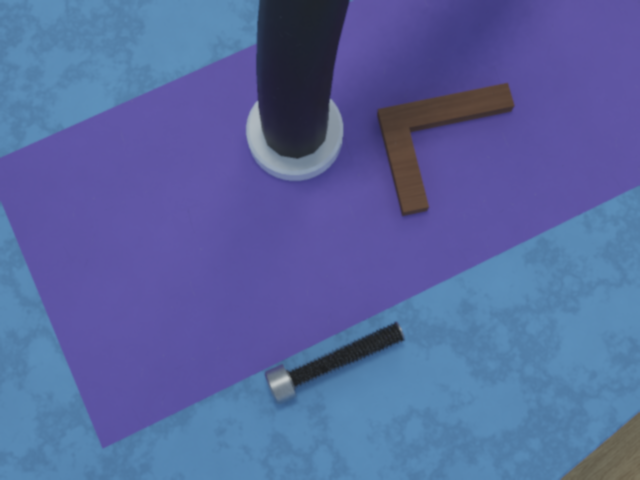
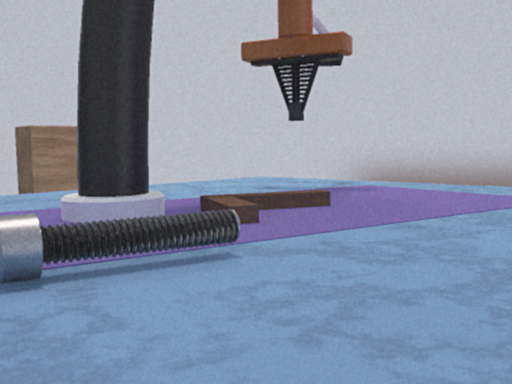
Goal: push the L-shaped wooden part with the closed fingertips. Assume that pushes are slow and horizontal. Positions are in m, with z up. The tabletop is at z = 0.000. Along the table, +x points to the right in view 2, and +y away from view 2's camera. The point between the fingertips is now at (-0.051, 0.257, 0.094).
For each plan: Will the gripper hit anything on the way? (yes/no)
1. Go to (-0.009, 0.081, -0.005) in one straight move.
yes
